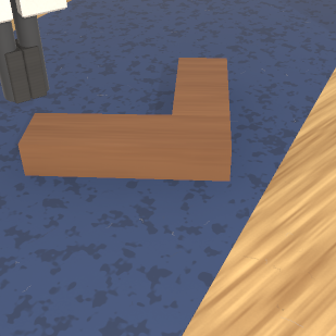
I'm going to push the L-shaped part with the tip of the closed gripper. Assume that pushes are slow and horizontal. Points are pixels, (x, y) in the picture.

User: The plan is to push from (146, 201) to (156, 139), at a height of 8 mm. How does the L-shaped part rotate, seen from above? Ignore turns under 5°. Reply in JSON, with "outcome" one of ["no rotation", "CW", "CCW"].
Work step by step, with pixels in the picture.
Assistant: In the picture, it goes mostly up.
The center of mass is at (159, 125).
The push's line passes through the center of mass.
Pushing up, through the center of mass, slides it with almost no turn.
Answer: {"outcome": "no rotation"}
